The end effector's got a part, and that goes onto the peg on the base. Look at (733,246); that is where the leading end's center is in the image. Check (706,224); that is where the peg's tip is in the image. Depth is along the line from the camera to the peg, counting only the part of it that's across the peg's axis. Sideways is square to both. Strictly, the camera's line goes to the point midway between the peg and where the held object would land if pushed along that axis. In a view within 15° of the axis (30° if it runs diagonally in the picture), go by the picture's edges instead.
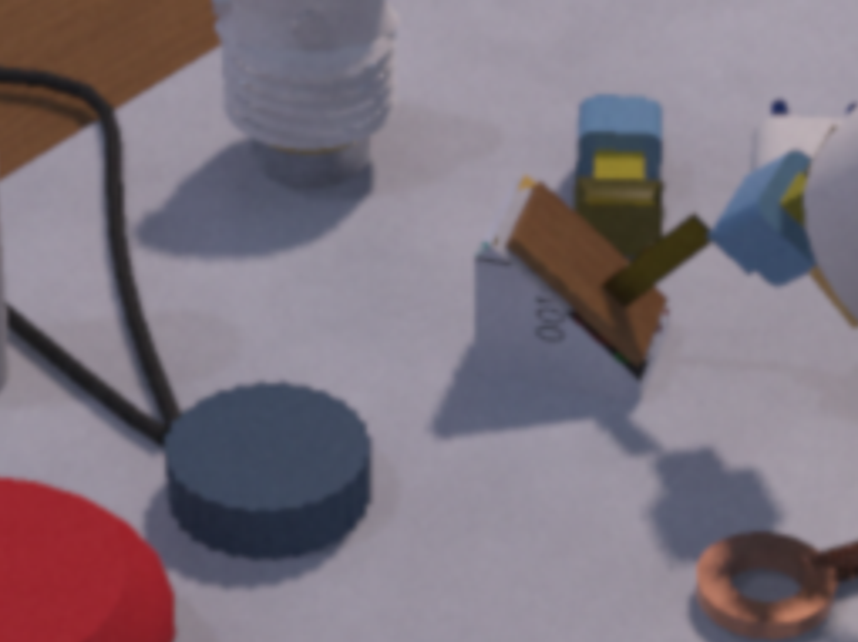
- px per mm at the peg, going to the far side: 2.4
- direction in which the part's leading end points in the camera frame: [-0.50, 0.22, 0.84]
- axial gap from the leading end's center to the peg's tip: 1 mm
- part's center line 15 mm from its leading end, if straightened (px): (782,210)
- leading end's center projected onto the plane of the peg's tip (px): (729,249)
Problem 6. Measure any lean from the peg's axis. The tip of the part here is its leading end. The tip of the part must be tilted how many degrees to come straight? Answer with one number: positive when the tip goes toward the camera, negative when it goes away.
+21°
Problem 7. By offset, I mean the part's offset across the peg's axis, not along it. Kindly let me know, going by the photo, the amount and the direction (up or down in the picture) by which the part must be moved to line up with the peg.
Up, 7 mm
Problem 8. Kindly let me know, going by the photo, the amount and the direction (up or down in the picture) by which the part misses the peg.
Down, 7 mm
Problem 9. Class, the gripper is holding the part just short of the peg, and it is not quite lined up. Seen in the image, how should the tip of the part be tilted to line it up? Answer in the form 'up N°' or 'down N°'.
down 6°
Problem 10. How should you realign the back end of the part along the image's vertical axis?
Tilt it up
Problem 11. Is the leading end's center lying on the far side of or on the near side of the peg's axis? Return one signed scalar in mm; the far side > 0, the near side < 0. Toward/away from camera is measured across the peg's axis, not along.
1
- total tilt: 21°
